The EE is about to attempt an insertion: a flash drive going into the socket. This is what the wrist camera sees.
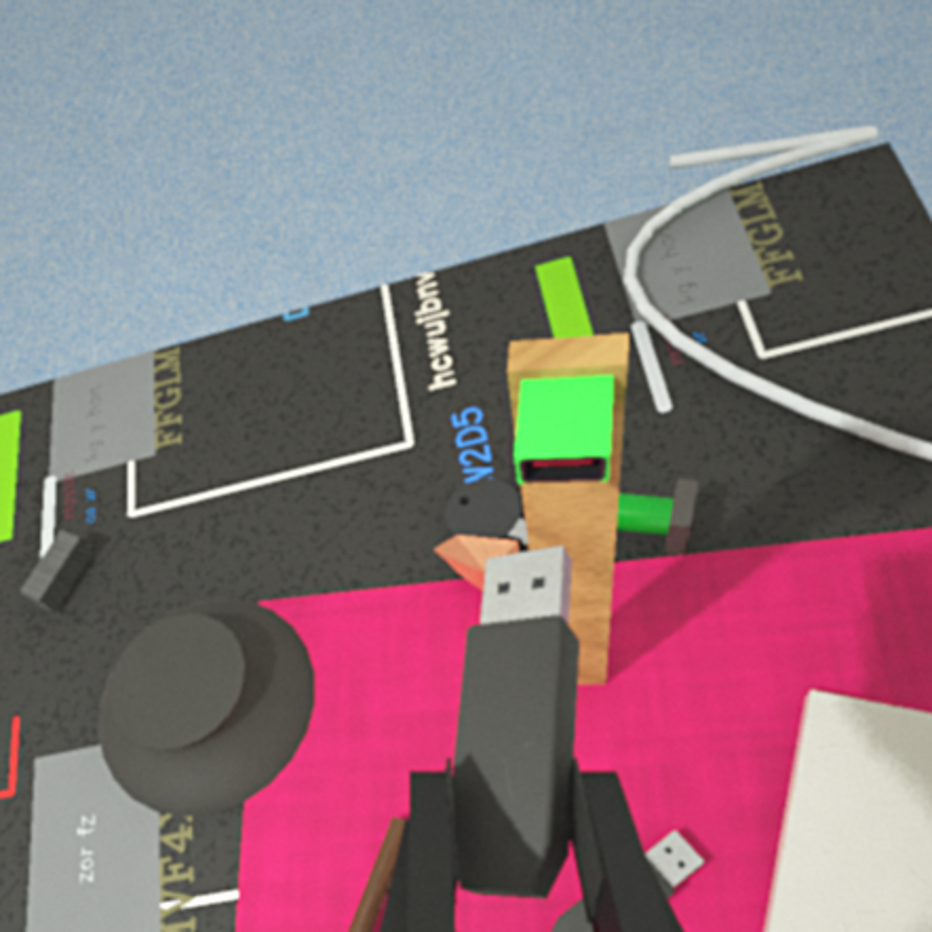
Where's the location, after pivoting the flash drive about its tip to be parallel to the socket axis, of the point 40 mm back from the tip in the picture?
(508, 823)
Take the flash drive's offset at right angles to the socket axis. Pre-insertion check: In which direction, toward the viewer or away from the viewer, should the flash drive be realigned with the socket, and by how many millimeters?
Away from the viewer, 8.8 mm
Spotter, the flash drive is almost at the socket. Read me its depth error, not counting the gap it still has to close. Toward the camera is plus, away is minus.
+8.8 mm
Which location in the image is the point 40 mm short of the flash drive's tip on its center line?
(508, 823)
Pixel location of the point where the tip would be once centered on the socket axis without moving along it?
(554, 588)
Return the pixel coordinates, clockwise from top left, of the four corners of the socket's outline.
(523, 461), (601, 458), (600, 478), (525, 480)
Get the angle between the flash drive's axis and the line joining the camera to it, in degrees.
59°
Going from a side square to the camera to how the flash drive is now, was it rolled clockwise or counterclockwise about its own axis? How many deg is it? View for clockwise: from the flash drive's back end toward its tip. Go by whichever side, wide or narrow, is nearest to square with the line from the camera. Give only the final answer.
Counterclockwise, 22°
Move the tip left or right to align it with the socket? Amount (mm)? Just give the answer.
Right, 4.2 mm
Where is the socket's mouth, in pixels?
(562, 469)
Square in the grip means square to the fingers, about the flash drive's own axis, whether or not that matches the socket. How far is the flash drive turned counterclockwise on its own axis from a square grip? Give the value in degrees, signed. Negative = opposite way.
29
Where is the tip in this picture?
(528, 558)
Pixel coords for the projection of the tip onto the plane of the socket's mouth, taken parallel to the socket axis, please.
(538, 434)
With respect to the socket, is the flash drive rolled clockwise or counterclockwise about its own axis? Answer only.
Counterclockwise
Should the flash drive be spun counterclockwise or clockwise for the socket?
Clockwise
